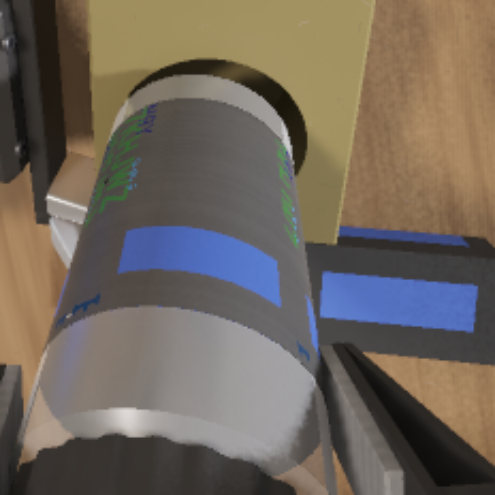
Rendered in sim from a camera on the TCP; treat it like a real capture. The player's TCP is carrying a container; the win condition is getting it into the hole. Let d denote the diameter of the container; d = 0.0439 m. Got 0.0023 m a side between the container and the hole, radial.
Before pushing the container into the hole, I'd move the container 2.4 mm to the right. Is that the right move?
No. Tilt the container's back end 2.1° to the right and 2.2° toward the viewer, pivoting on its leading end. Then make that move, and guide it straight in.
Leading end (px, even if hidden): (199, 144)
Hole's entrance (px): (209, 142)
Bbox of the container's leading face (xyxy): [121, 77, 281, 204]
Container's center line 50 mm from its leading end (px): (182, 344)
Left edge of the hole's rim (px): (115, 137)
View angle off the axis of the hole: 37.9°
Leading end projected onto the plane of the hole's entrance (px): (199, 137)
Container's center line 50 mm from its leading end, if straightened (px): (193, 338)
